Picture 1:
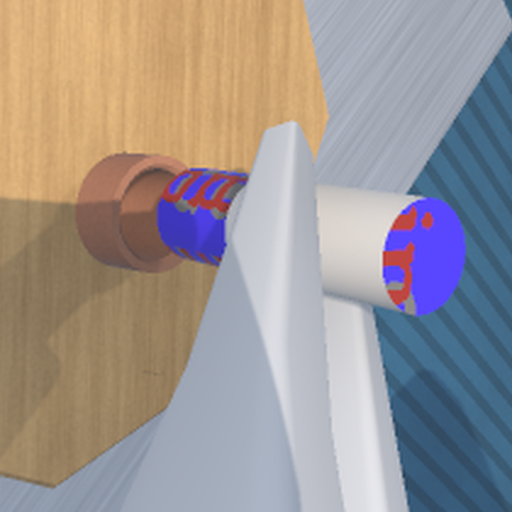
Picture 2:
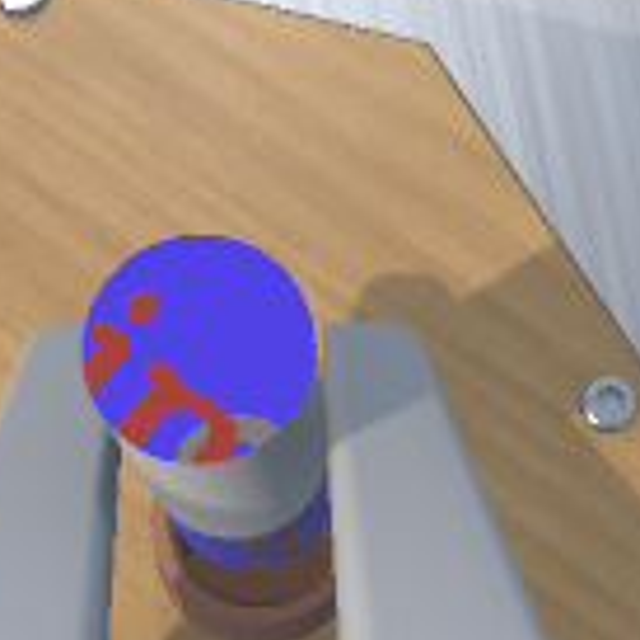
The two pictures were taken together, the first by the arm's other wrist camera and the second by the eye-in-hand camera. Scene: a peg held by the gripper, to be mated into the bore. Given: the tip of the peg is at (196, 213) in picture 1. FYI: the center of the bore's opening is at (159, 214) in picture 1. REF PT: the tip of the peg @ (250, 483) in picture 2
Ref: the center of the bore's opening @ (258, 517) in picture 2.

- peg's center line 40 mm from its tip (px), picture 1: (373, 247)
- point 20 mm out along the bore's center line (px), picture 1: (246, 224)
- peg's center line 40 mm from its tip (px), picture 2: (210, 380)
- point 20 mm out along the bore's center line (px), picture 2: (257, 447)
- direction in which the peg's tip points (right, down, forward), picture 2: [0.08, 0.21, 0.97]
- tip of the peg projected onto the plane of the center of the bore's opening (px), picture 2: (251, 512)
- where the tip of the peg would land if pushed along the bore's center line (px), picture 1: (159, 209)
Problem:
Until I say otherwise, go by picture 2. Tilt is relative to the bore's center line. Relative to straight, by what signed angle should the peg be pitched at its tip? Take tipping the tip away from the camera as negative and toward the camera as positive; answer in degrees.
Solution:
+7°
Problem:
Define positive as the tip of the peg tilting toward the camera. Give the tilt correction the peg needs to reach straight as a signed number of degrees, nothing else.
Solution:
7
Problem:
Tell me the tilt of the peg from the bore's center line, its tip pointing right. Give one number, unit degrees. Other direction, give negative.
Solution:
3
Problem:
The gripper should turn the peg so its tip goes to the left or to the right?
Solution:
So the tip goes to the left.
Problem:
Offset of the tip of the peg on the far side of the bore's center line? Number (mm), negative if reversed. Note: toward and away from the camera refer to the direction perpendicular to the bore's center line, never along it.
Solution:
0.5
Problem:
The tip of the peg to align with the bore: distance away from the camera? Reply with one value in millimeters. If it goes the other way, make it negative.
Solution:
-0.5
